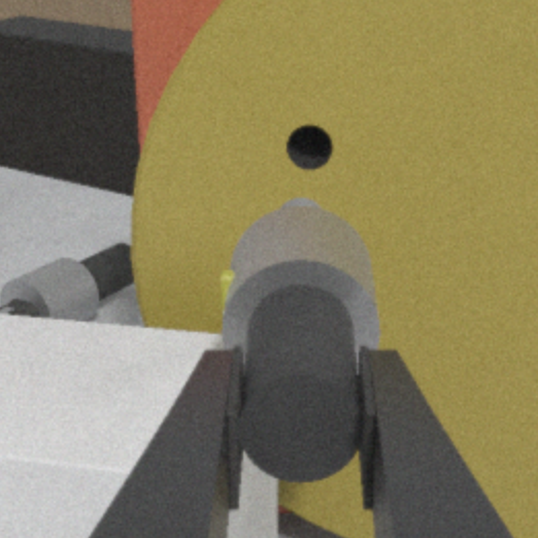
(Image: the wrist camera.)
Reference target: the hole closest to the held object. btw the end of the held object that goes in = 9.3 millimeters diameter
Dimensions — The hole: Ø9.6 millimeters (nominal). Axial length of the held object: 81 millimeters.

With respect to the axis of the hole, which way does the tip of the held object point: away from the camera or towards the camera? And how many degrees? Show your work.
If it were straight, the held object would be seen about 20° from end-on
It's seen about 20° from end-on
Its back end leans 20 - 20 = 0°
Answer: 0 degrees

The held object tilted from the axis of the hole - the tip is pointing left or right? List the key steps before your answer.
Tip at (300, 220)
50 mm back along its center line: (300, 331)
If it were straight, that would be at (281, 331)
The difference has a component of 19.3 px right
At about 6.55 px/mm, that's 19.3 / 6.55 = 2.9 mm
Its back end leans asin(2.9 / 50) = 3° that way, so its tip points left
Answer: Left

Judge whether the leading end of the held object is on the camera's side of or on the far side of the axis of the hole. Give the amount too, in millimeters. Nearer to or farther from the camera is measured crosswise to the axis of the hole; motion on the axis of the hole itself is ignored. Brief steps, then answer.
Tip at (300, 220), hole at (309, 147)
Gap along the axis ≈ 24.7 mm
Pushed straight in, it lands at (308, 180)
Its miss has a component of 32.5 px away from the camera
Scale that way ≈ 4.69 px/mm
Offset = 32.5 / 4.69 = 6.9 mm
Answer: 6.9 mm to the far side
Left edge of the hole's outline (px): (286, 143)
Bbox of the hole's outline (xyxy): [286, 124, 332, 170]
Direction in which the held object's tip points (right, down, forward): [0.00, -0.46, 0.89]
